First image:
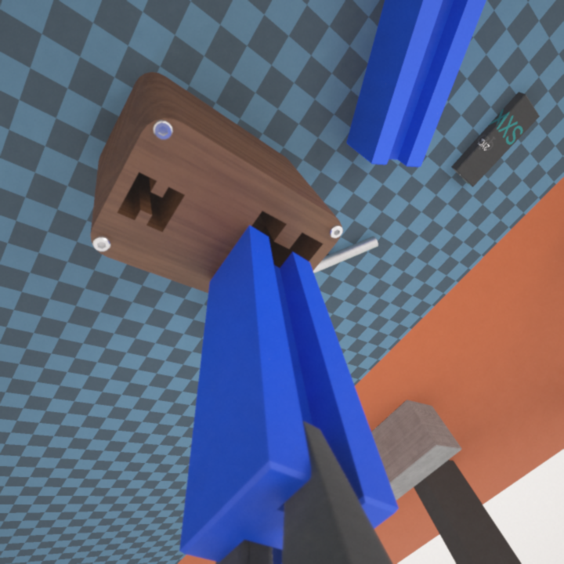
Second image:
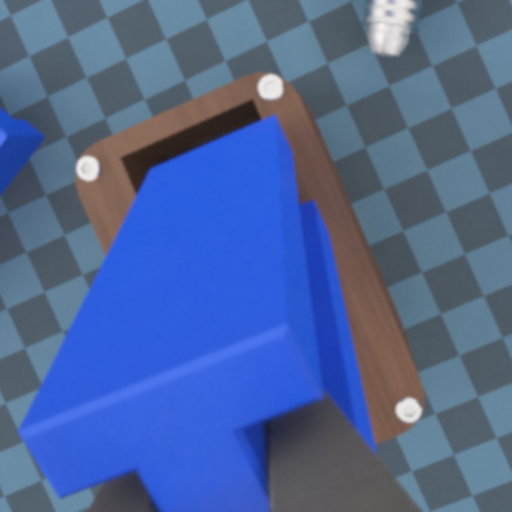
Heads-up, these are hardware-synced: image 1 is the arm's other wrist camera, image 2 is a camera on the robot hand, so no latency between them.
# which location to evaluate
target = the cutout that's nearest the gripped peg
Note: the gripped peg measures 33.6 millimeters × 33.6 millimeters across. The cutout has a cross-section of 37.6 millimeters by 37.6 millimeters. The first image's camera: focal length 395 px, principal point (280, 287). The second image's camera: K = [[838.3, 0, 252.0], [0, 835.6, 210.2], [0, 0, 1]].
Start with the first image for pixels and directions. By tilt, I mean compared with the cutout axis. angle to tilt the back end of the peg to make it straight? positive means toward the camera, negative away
-13°

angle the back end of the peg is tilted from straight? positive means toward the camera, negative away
+13°

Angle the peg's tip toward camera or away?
toward

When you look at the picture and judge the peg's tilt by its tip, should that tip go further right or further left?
The tip should go further left.

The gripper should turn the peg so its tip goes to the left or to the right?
So the tip goes to the left.

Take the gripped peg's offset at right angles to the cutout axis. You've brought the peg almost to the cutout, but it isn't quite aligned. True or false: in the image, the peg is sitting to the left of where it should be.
True

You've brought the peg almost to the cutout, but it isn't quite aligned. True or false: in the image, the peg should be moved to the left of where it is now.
False

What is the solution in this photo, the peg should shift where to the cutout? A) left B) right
B
